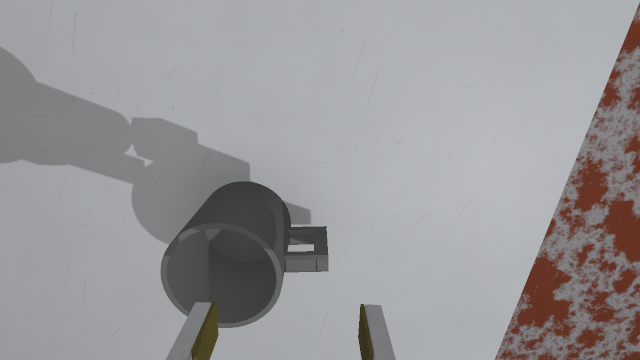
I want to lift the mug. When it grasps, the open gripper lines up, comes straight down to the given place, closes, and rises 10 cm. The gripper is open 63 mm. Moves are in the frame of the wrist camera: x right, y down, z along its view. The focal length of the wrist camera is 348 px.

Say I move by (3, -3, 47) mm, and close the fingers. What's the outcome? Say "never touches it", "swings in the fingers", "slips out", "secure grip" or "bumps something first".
never touches it

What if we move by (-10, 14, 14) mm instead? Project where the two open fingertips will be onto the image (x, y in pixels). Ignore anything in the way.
(205, 334) and (335, 336)

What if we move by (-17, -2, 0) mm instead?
(178, 313) and (320, 315)

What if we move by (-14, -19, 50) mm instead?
(218, 251) and (325, 253)

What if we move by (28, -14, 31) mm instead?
(286, 268) and (404, 270)

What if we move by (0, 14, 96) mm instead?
(256, 284) and (344, 285)

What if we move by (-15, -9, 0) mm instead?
(184, 297) and (326, 300)

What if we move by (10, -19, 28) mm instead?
(251, 260) and (371, 262)
